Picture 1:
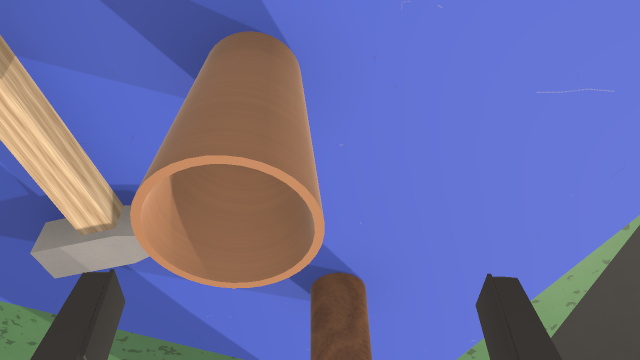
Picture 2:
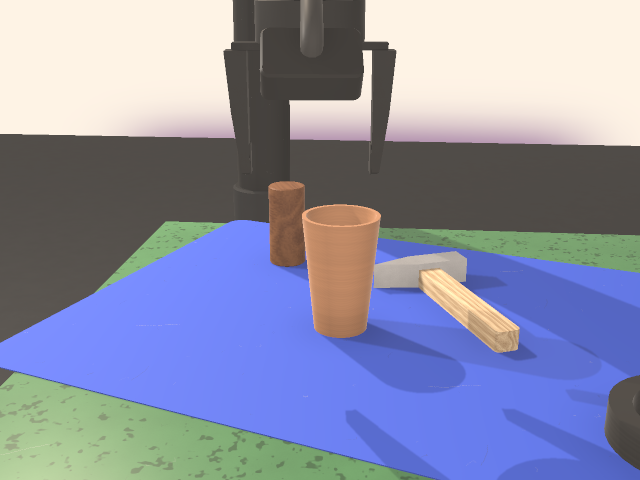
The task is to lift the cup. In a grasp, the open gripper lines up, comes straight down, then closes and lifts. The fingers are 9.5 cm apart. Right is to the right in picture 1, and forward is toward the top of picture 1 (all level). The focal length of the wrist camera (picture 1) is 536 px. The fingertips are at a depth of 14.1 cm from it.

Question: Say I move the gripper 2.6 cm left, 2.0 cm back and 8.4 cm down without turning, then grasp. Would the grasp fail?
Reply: No.
